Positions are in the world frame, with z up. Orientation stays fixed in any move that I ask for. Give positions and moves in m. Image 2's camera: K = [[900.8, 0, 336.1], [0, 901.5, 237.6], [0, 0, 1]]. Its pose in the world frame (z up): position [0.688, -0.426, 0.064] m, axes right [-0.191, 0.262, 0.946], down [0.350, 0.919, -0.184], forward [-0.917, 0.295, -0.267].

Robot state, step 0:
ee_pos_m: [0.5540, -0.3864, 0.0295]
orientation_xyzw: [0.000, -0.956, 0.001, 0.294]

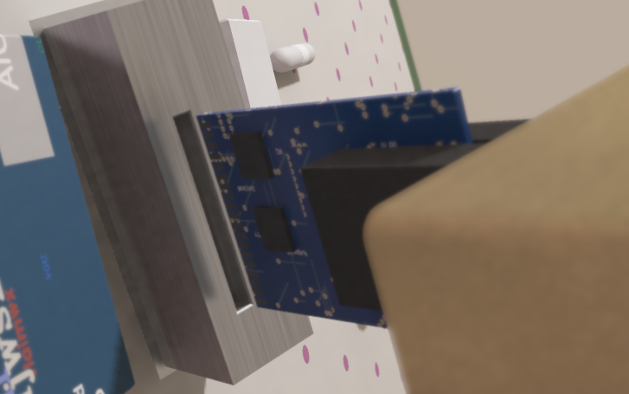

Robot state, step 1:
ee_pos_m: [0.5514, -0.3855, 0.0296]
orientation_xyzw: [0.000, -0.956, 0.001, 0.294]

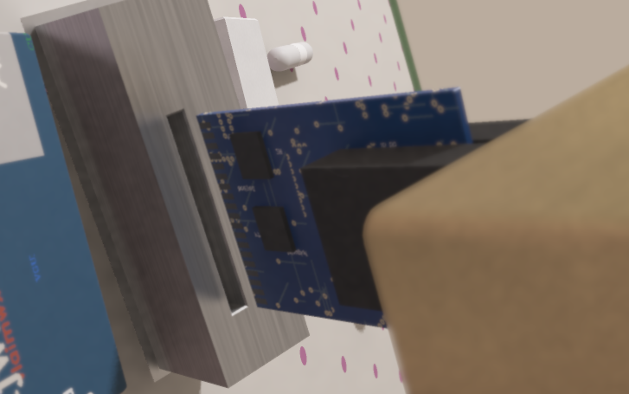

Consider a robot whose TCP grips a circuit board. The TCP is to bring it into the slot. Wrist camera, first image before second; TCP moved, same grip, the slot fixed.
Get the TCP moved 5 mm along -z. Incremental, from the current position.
[0.0000, 0.0000, -0.0050]
